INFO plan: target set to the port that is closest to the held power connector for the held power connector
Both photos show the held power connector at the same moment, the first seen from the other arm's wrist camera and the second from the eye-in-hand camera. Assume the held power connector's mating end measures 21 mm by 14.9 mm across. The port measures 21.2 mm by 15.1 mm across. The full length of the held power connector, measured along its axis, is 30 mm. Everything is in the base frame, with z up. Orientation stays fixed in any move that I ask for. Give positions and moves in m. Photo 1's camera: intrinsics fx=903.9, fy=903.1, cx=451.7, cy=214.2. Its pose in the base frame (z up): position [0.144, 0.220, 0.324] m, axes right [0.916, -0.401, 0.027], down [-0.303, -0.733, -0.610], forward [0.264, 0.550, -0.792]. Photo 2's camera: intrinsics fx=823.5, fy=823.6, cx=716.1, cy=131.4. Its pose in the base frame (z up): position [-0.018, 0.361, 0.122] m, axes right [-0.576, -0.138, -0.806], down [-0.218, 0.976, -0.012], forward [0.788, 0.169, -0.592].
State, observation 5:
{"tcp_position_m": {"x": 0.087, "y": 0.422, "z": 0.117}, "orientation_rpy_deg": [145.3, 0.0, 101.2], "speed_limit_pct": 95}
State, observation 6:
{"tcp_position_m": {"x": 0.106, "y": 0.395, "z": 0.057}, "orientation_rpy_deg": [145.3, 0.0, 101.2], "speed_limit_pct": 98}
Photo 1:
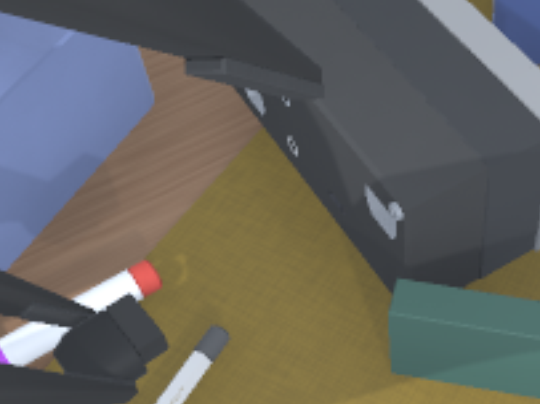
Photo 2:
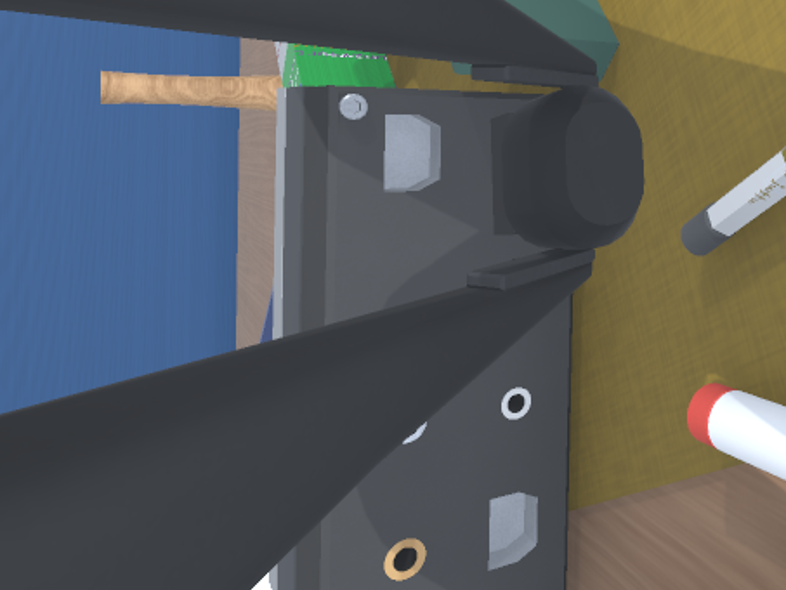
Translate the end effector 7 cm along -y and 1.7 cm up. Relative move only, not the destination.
{"x": 0.000, "y": -0.070, "z": 0.017}
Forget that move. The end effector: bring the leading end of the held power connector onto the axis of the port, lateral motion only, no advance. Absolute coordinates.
{"x": 0.106, "y": 0.395, "z": 0.052}
